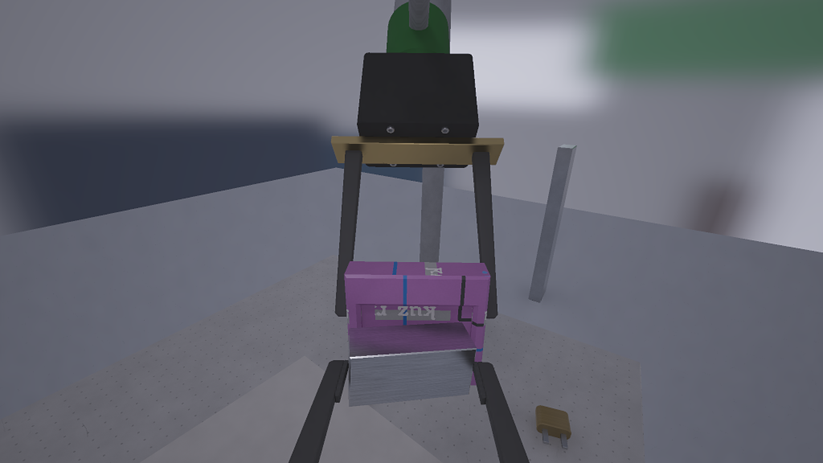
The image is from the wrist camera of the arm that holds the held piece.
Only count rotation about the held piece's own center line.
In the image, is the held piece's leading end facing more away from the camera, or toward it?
away
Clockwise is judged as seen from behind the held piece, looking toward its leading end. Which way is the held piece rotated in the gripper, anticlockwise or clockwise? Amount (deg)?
clockwise, 3.8 degrees
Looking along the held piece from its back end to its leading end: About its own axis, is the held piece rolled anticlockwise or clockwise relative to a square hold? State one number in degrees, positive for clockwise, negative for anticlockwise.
3.8
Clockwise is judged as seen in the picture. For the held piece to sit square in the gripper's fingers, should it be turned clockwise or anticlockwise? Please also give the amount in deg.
anticlockwise, 3.8 degrees
